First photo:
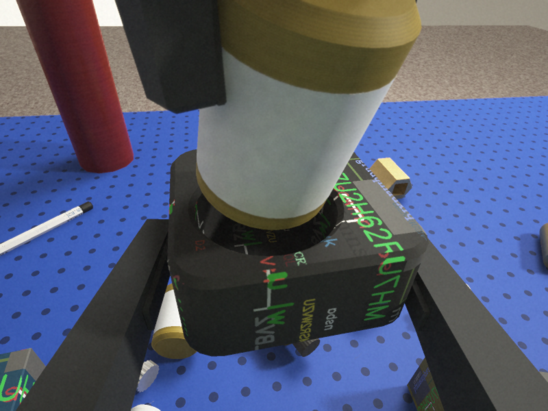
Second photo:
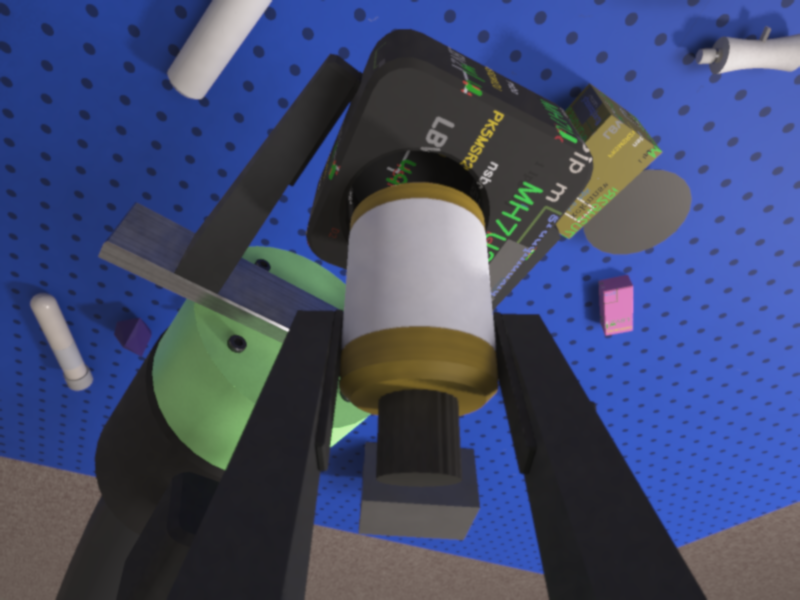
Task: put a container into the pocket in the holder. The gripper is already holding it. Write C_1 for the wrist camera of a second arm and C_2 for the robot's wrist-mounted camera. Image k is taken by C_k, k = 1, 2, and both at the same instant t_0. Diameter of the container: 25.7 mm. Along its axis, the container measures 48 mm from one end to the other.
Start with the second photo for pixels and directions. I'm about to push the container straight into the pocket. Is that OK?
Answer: Not yet. Tilt the container's rear end 2° right and 19° closer to the camera, pivoting on its leading end. Move the container 0.20 cm farther from the camera. Then slide it straight in.
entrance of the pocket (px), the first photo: (266, 201)
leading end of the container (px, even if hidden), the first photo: (261, 180)
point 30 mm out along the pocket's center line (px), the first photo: (269, 35)
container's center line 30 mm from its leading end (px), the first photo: (307, 27)
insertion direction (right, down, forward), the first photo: [-0.02, 0.80, 0.59]
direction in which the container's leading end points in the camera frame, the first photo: [-0.21, 0.59, 0.78]
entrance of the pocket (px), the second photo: (414, 218)
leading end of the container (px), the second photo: (416, 220)
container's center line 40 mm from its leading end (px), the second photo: (418, 423)
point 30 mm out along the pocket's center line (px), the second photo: (419, 321)
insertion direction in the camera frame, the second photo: [0.01, -0.67, 0.74]
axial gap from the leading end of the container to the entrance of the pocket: 0.38 cm
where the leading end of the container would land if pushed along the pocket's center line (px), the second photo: (416, 210)
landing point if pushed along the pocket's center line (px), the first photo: (261, 196)
